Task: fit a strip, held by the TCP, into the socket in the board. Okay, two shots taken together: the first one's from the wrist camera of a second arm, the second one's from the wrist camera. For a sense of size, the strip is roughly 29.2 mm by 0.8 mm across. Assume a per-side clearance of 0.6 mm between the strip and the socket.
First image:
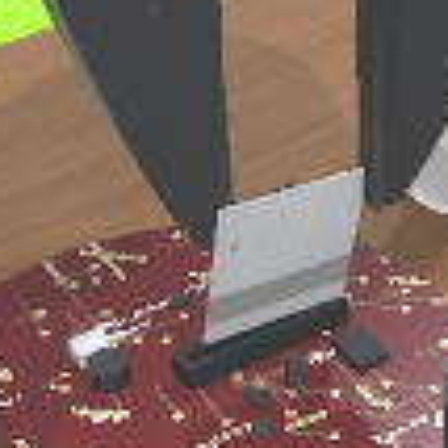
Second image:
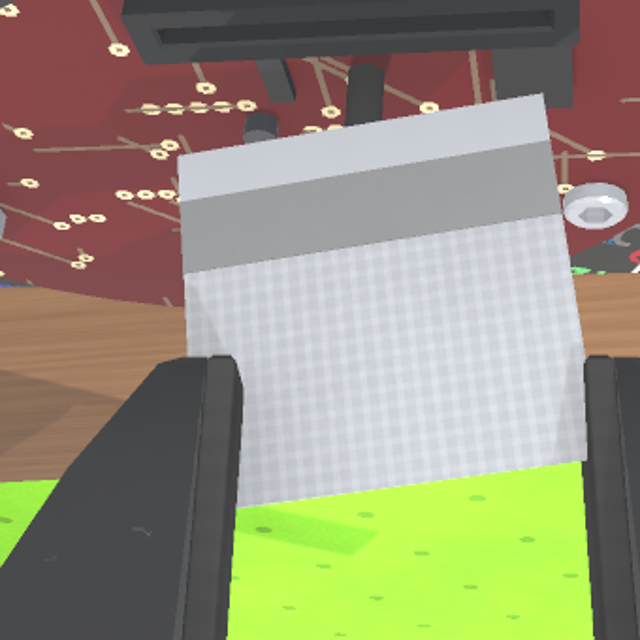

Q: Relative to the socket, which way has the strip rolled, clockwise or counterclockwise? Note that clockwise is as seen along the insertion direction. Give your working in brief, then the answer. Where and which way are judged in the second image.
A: Across its leading end, its midline runs from [184, 157] to [537, 96]
Matched to the socket, that would run from [182, 153] to [537, 100]
So it's rolled about 3° counterclockwise
So: counterclockwise
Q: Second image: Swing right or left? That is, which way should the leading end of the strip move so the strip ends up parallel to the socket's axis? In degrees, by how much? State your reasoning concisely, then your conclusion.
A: Leading end at [358, 127]
20 mm back along its center line: [383, 372]
If it were straight, that would be at [342, 362]
The difference has a component of 41.7 px right
At about 13.87 px/mm, that's 41.7 / 13.87 = 3.0 mm
Its rear end leans asin(3.0 / 20) = 9° that way, so its leading end points left
So: right, 9°
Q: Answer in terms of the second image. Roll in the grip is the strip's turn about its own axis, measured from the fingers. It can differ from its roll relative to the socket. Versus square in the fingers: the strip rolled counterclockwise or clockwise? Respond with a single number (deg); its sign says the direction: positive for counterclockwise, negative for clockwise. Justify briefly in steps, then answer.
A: Across its leading end, its midline runs from [184, 157] to [537, 96]
Square in the fingers, that would run from [177, 144] to [536, 110]
So it's rolled about 9° counterclockwise
So: +9
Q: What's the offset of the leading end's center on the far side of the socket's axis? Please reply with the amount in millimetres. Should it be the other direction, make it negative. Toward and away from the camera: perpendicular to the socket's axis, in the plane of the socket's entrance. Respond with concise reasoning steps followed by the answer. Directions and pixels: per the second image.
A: The second image: leading end at [358, 127], socket at [350, 30]
The first image: leading end at [275, 317], socket at [262, 325]
Let g be the gap along the axis, d the offset away from the second image's camera, and s the offset to the right in the second image
s ≈ 1.1 mm
In the second image it looks 7.4 mm out along the axis: 0.79 g + 0.61 d = 7.4
In the first image it looks 1.3 mm out along the axis: 0.77 g - 0.61 d + 0.18 s = 1.3
Solving: g = 5.4 mm, d = 5.1 mm
So: +5.1
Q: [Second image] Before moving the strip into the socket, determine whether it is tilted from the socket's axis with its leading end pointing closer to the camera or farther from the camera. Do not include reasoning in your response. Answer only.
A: closer
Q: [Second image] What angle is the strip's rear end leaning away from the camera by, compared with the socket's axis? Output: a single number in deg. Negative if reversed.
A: +6
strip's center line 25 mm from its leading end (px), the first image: [293, 204]
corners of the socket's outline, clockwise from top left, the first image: [186, 354], [329, 293], [335, 298], [191, 360]
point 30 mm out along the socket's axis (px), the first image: [250, 187]
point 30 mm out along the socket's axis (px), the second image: [325, 395]
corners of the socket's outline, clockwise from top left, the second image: [155, 31], [549, 12], [550, 29], [163, 47]
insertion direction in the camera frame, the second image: [0.04, -0.89, 0.46]
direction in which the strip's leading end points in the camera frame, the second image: [-0.11, -0.93, 0.35]
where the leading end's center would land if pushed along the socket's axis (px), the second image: [361, 70]
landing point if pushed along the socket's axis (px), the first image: [277, 341]
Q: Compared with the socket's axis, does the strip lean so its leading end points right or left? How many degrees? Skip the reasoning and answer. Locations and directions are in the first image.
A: left, 10°
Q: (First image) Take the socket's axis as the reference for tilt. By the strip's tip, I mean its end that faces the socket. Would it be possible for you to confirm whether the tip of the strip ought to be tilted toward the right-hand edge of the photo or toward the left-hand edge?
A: It ought to be tilted toward the right-hand edge.
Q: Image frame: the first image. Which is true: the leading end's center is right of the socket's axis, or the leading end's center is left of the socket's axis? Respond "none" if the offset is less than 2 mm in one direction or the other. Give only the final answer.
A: right
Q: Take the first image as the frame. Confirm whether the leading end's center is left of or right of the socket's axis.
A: right
